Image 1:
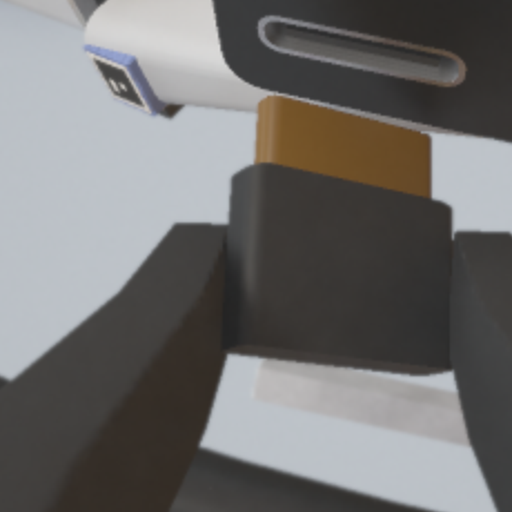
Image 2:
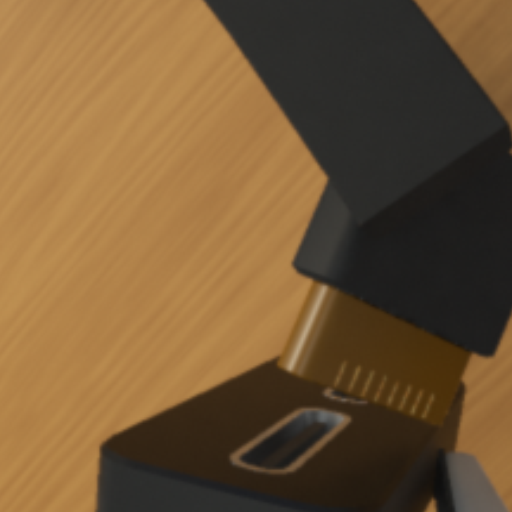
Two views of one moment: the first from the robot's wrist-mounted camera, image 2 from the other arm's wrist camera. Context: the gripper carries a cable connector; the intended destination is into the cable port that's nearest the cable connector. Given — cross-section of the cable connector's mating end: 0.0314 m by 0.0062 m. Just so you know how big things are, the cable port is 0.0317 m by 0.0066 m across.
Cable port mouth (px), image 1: (360, 51)
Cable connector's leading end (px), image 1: (347, 121)
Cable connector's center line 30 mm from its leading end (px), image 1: (342, 302)
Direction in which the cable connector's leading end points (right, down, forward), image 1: [0.03, -0.95, 0.31]
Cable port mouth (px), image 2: (296, 436)
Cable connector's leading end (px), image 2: (364, 398)
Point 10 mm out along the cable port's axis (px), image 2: (305, 368)
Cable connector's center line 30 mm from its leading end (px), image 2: (449, 198)
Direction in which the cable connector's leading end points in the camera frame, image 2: [-0.39, 0.92, -0.02]
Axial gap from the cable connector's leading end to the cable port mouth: 7 mm
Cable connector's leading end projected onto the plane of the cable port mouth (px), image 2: (356, 450)
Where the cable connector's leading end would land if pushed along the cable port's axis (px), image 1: (359, 85)
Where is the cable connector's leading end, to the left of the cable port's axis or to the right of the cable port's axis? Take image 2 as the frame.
Right
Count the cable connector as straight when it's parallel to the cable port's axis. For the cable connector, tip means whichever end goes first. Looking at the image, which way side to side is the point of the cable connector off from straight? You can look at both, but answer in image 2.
Left
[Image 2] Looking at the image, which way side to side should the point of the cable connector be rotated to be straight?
Right
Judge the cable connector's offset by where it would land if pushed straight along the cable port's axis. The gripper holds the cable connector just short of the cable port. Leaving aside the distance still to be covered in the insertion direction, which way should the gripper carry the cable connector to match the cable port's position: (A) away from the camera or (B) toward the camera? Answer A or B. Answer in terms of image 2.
A
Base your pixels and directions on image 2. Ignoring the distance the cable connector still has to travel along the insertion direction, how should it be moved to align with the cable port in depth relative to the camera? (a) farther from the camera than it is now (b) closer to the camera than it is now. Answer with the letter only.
a
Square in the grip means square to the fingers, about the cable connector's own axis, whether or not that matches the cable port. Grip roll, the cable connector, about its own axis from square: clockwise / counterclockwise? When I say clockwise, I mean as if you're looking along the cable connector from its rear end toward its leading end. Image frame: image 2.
Clockwise
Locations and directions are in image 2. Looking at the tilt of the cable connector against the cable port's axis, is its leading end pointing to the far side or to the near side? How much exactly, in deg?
Near side, 10°
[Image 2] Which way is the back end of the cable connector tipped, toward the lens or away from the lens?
Away from the lens
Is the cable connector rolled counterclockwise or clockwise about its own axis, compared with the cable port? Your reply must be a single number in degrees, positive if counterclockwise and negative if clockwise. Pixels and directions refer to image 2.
-33
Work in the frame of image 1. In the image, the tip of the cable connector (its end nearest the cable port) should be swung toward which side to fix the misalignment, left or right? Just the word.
right
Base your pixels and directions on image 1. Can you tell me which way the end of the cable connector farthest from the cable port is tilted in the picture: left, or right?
Right
